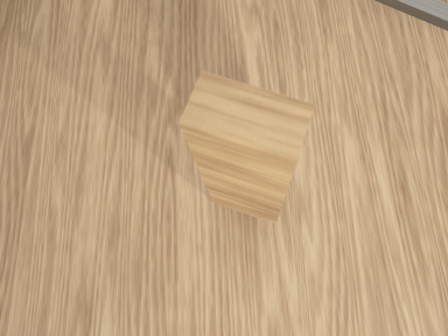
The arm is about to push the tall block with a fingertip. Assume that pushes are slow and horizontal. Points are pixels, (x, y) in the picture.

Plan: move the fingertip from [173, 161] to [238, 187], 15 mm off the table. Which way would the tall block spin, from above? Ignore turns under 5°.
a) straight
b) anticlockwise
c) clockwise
a
